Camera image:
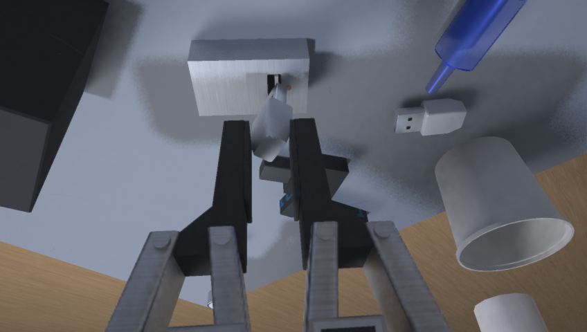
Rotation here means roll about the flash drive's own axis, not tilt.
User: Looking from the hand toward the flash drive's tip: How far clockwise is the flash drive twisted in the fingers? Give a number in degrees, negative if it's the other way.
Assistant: 30
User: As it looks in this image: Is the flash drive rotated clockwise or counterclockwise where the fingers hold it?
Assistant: clockwise
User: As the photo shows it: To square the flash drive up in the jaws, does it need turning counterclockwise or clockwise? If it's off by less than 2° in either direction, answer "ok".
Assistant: counterclockwise
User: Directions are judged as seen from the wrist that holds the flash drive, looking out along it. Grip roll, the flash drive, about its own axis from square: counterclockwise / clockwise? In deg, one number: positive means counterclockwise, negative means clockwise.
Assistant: -30
